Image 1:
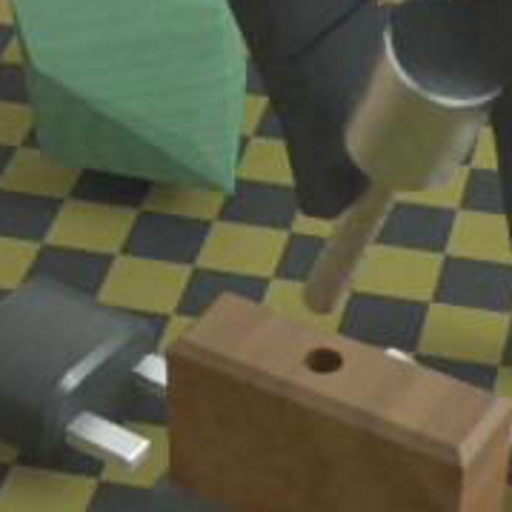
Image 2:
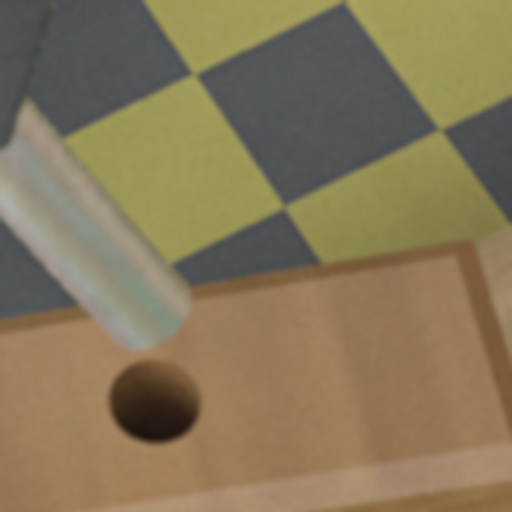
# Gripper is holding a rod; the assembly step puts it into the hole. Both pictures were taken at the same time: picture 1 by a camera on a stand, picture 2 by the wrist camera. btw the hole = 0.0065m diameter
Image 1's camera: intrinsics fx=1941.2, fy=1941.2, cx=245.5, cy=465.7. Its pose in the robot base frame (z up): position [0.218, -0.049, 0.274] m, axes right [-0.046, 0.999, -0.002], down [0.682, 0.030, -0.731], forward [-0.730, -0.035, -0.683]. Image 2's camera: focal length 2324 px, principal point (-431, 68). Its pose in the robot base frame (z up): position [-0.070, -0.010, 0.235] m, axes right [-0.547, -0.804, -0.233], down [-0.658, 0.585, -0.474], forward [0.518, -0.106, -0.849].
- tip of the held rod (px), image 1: (320, 297)
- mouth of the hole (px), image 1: (323, 360)
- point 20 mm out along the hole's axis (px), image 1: (326, 261)
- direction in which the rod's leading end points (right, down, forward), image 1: [-0.18, 0.33, 0.93]
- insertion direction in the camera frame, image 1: [0.00, 0.73, 0.68]
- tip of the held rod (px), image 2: (150, 312)
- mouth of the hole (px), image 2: (154, 401)
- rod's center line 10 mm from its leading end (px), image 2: (77, 229)
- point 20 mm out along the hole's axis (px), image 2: (148, 291)
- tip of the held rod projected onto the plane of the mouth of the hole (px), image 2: (154, 385)
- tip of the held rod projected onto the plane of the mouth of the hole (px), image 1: (318, 364)
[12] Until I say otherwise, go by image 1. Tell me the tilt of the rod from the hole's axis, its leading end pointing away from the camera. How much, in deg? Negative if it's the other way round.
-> 27
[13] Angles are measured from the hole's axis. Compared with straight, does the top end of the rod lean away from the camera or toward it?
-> toward
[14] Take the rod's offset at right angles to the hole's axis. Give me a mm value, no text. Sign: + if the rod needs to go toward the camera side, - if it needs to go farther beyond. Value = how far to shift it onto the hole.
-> -0.9
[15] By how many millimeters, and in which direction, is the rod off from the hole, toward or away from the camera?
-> 0.9 mm toward the camera
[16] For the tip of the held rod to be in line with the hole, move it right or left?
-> right
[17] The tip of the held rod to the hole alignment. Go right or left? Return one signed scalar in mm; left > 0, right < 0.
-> -0.8
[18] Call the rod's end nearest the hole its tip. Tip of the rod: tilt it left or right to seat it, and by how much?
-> Right by 12°
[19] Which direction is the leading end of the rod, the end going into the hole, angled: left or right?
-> left
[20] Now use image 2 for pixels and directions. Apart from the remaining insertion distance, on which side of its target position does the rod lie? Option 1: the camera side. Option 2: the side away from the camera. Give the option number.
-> 2
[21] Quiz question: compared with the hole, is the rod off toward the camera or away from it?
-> Away from it
